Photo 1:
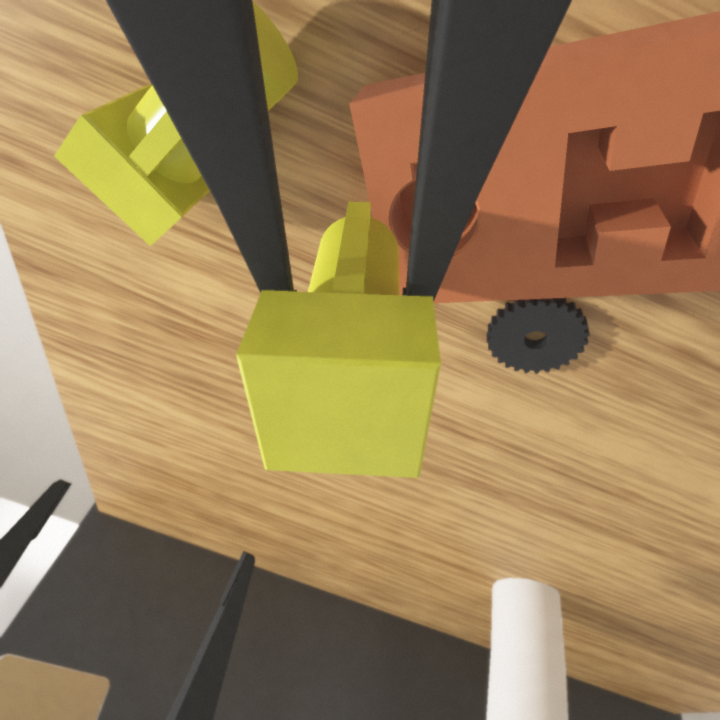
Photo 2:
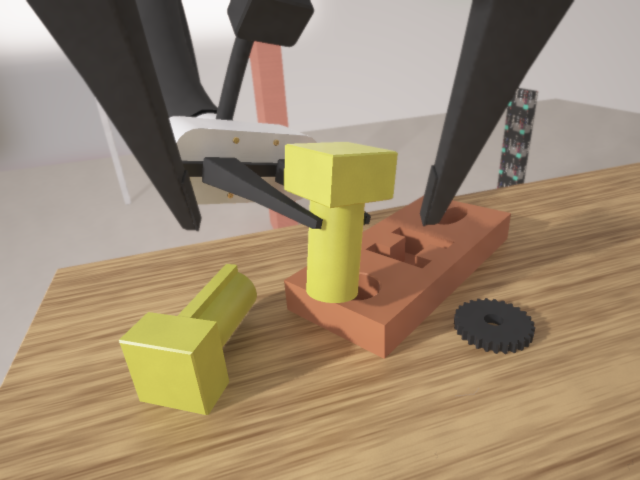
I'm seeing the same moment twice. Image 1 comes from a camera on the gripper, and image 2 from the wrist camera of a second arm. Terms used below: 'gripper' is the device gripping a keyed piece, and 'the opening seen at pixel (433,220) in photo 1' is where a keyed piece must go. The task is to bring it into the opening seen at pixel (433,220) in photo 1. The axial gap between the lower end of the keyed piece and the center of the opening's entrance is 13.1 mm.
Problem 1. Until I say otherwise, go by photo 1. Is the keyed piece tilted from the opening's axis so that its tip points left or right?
left
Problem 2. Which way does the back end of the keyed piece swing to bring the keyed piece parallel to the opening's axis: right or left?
left
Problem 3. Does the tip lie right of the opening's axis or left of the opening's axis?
left
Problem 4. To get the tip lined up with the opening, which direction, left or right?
right
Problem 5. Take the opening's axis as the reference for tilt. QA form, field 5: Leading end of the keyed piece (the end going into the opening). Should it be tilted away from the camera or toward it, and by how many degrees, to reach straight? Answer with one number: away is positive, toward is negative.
-5°
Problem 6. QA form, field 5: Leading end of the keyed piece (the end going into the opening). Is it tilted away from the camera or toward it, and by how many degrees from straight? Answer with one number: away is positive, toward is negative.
5°
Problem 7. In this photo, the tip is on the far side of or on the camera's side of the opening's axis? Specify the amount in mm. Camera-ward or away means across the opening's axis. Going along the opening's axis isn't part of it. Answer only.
16.7 mm to the far side
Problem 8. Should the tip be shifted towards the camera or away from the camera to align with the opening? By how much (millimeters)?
16.7 mm towards
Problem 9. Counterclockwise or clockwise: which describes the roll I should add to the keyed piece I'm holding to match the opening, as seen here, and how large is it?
Counterclockwise, 13°.
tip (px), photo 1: [359, 253]
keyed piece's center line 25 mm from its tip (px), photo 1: [355, 287]
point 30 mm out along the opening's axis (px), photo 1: [425, 260]
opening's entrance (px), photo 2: [355, 285]
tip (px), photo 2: [332, 291]
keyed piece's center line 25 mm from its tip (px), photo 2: [334, 254]
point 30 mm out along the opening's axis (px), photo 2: [354, 247]
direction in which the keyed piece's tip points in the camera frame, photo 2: [-0.05, 0.94, 0.33]
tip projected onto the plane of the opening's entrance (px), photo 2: [333, 307]
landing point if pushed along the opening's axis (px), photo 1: [365, 237]
